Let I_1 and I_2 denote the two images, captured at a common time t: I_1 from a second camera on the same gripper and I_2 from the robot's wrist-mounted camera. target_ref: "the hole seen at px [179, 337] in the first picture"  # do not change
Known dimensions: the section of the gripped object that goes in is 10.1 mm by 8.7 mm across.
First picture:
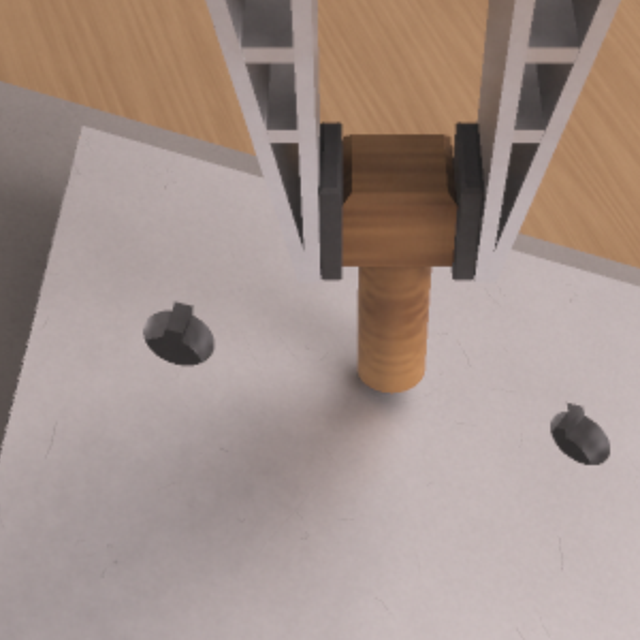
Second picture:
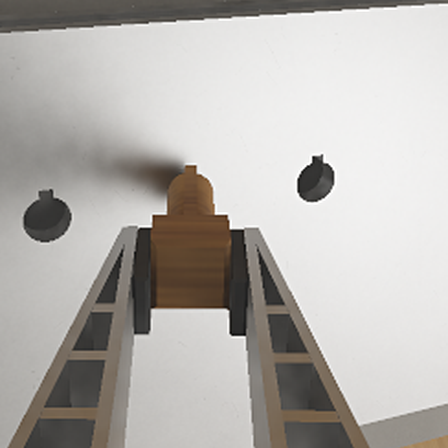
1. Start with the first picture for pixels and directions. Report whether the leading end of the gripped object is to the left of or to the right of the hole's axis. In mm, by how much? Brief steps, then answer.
Tip at (391, 369), hole at (179, 337)
Gap along the axis ≈ 1.6 mm
Pushed straight in, it lands at (386, 377)
Its miss has a component of 203.3 px right
Scale that way ≈ 7.94 px/mm
Offset = 203.3 / 7.94 = 25.6 mm
=> right, 25.6 mm

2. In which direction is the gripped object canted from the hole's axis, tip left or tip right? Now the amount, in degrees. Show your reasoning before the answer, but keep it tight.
Tip at (391, 369)
30 mm back along its center line: (397, 186)
If it were straight, that would be at (490, 200)
The difference has a component of 89.9 px left
At about 8.94 px/mm, that's 89.9 / 8.94 = 10.1 mm
Its back end leans asin(10.1 / 30) = 20° that way, so its tip points right
=> right, 20°

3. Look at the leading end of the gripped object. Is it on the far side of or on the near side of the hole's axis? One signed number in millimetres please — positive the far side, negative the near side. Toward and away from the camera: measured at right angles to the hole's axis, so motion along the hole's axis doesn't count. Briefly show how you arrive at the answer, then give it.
The first picture: tip at (391, 369), hole at (179, 337)
The second picture: tip at (190, 192), hole at (47, 219)
Let g be the gap along the axis, d the offset away from the first picture's camera, and s the offset to the right in the first picture
s ≈ 25.6 mm
In the first picture it looks 6.0 mm out along the axis: 0.7 g + 0.71 d - 0.09 s = 6.0
In the second picture it looks 7.3 mm out along the axis: 0.44 g - 0.72 d + 0.54 s = 7.3
Solving: g = 1.6 mm, d = 10.1 mm
=> 10.1
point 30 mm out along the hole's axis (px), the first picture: (251, 154)
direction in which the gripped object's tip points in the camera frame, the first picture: [0.00, 0.69, 0.72]
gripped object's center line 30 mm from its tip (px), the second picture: (190, 267)
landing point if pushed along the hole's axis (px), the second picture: (188, 189)

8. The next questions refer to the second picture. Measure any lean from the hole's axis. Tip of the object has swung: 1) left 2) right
2

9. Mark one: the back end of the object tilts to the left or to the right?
left
